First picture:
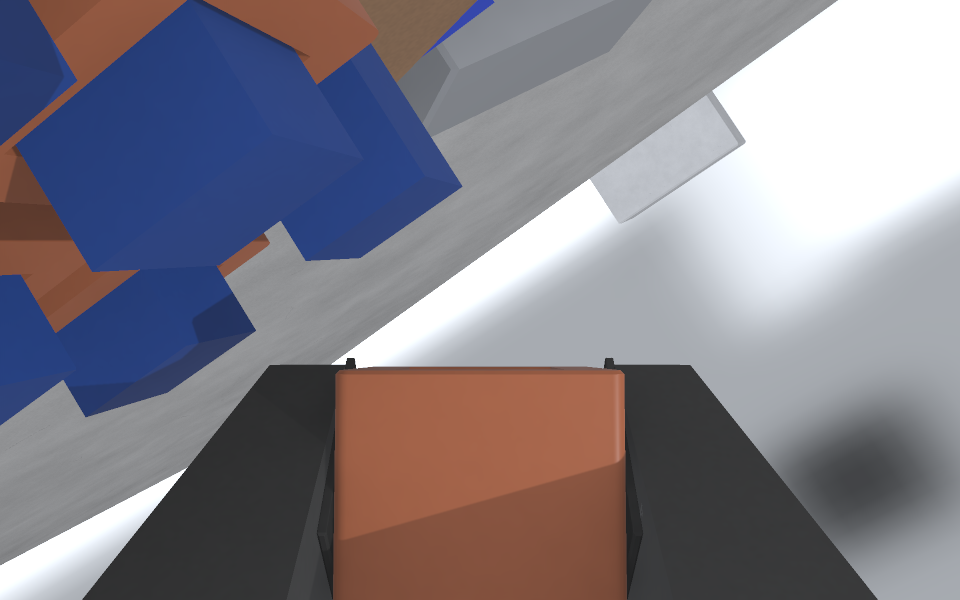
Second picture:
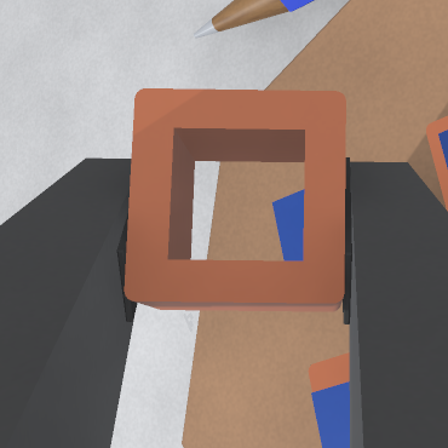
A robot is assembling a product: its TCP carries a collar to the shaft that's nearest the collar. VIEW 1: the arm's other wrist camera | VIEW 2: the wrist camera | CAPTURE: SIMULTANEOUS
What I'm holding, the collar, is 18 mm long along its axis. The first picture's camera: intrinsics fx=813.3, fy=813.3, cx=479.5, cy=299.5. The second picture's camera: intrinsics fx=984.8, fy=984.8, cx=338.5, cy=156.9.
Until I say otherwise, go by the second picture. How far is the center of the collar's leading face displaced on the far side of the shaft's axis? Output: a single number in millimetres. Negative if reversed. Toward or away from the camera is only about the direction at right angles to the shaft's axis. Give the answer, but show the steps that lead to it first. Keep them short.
The second picture: leading end at [249, 217], shaft at [318, 231]
The first picture: leading end at [479, 368], shaft at [389, 221]
Let g be the gap along the axis, d the offset away from the second picture's camera, and s the offset downward in the second picture
s ≈ 0.1 mm
In the second picture it looks 8.6 mm out along the axis: 0.55 g + 0.83 d = 8.6
In the first picture it looks 15.6 mm out along the axis: 0.98 g + 0.04 d - 0.2 s = 15.6
Solving: g = 15.9 mm, d = -0.2 mm
Final answer: -0.2

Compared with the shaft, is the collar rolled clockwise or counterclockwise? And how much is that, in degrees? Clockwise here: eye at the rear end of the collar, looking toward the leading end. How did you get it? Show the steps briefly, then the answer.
Across its leading end, its midline runs from [157, 216] to [342, 218]
Matched to the shaft, that would run from [159, 240] to [339, 195]
So it's rolled about 15° clockwise
Final answer: Clockwise, 15°

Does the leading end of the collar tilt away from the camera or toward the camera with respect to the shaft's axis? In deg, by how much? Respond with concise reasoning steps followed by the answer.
Leading end at [249, 217]
10 mm back along its center line: [243, 205]
If it were straight, that would be at [197, 206]
The difference has a component of 35.7 px toward the camera
At about 6.85 px/mm, that's 35.7 / 6.85 = 5.2 mm
Its rear end leans asin(5.2 / 10) = 31° that way, so its leading end points away from the camera
Final answer: Away, 31°

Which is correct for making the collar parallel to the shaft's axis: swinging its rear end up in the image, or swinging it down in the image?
Down
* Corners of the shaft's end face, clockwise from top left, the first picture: [305, 261], [425, 176], [462, 186], [360, 258]
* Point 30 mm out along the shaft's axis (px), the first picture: [564, 499]
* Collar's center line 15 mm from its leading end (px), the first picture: [479, 535]
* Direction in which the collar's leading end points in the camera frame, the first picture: [0.00, -1.00, 0.07]
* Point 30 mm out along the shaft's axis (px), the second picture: [173, 200]
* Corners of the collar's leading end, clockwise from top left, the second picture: [161, 126], [343, 129], [341, 312], [152, 310]
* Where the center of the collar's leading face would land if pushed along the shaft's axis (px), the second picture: [319, 232]
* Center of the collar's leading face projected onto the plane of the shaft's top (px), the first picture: [387, 221]
